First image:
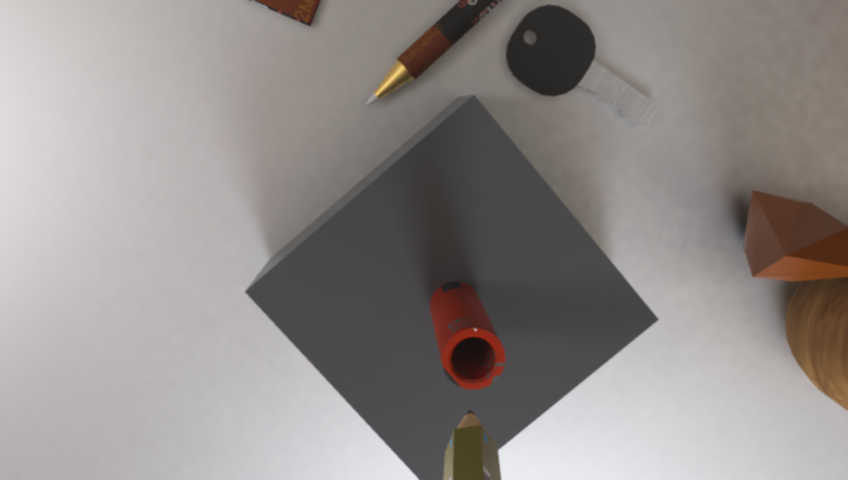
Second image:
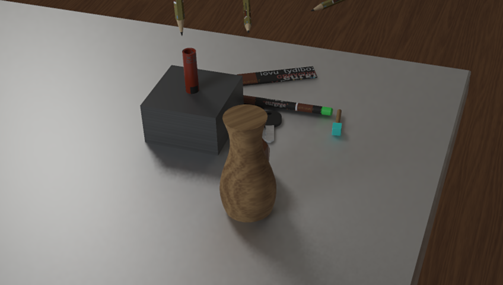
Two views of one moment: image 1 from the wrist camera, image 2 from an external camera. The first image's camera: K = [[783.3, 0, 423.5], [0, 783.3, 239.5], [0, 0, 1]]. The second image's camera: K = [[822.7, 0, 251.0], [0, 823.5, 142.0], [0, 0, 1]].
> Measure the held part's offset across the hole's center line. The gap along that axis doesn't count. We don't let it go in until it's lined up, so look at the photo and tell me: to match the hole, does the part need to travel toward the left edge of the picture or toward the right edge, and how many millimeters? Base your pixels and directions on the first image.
Toward the right edge, 3 mm

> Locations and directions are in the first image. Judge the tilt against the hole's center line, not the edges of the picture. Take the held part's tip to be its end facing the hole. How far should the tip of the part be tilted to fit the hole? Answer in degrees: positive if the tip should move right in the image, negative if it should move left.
-5°

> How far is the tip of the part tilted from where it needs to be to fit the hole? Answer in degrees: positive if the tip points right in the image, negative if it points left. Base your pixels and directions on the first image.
+5°

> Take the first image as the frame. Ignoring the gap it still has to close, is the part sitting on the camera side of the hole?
No

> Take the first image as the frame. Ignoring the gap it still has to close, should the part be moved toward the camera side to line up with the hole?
Yes

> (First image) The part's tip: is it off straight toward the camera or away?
Away, by 3°.

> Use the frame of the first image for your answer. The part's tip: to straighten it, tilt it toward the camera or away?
Toward, by 3°.
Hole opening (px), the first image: (473, 359)
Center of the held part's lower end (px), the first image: (470, 412)
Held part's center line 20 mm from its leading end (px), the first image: (471, 462)
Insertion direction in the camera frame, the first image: [-0.05, -0.17, 0.98]
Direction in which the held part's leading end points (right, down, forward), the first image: [0.05, -0.13, 0.99]
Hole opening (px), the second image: (189, 51)
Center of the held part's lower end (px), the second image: (182, 35)
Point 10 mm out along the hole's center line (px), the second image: (188, 40)
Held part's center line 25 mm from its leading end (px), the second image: (179, 7)
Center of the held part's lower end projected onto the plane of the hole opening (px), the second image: (183, 51)
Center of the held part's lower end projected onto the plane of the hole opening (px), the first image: (461, 381)

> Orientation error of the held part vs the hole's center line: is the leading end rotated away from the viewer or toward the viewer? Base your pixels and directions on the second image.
Toward

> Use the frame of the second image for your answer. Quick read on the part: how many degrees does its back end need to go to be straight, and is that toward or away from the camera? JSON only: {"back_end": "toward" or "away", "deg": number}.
{"back_end": "toward", "deg": 6}

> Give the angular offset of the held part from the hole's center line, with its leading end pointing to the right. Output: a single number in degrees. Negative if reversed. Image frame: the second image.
1

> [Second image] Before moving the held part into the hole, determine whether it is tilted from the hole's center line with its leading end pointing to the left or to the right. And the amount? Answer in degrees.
Right, 1 degree
